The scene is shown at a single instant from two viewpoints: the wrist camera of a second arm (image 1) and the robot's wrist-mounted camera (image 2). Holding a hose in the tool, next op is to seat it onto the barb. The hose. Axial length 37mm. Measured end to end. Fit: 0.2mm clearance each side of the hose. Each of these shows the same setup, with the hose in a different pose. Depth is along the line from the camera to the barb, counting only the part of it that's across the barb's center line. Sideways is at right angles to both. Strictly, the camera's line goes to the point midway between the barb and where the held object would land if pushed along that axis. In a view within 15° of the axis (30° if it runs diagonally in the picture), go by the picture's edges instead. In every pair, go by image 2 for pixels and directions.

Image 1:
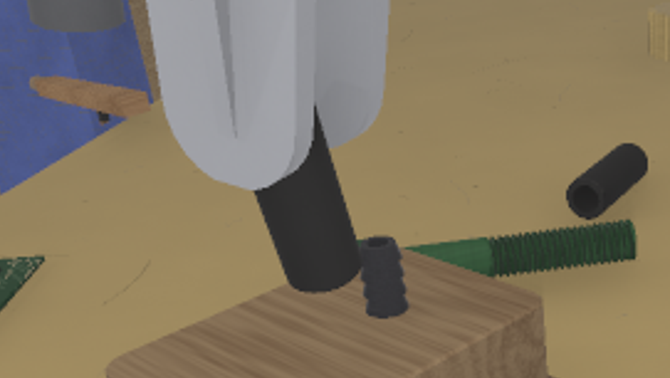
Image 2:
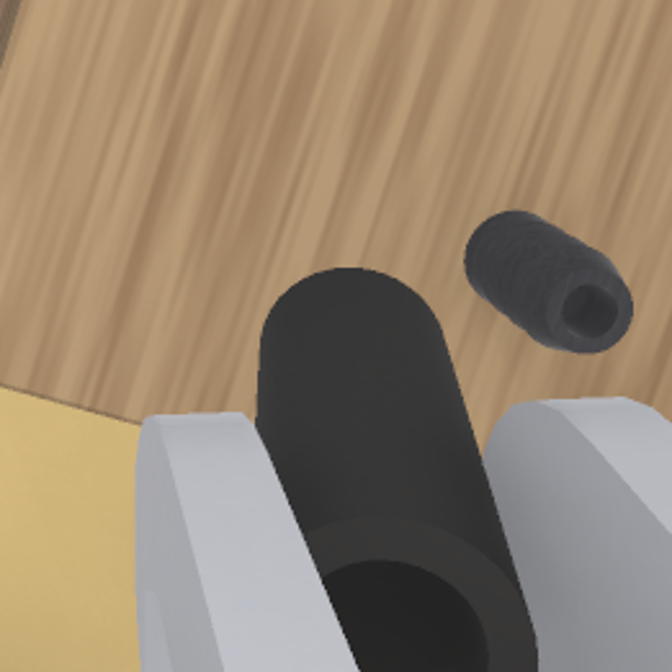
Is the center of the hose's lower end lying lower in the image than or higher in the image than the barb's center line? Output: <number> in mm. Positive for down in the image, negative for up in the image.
2.0
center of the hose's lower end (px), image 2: (351, 353)

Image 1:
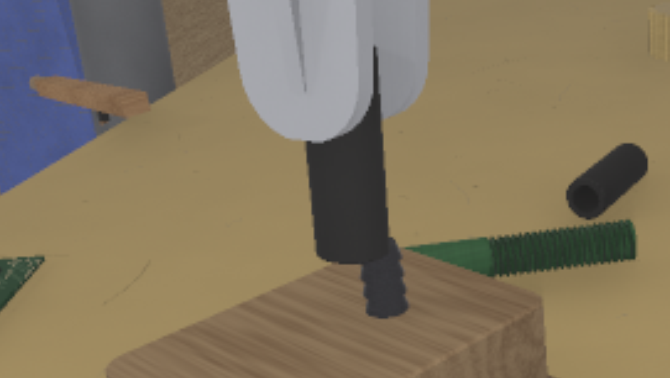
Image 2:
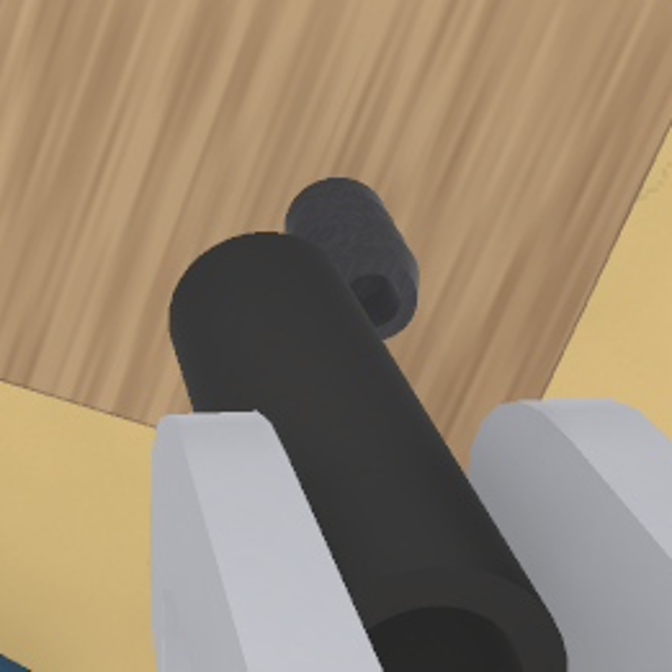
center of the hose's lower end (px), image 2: (258, 313)
